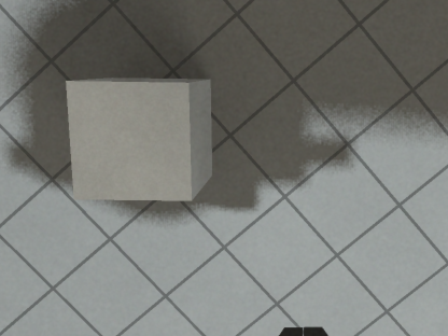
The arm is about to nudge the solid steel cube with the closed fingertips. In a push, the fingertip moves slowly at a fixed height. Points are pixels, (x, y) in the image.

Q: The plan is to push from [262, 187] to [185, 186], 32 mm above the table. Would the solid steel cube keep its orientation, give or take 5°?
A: No

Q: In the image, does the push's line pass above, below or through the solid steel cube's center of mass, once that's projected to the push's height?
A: Below it

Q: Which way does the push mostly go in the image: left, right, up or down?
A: left
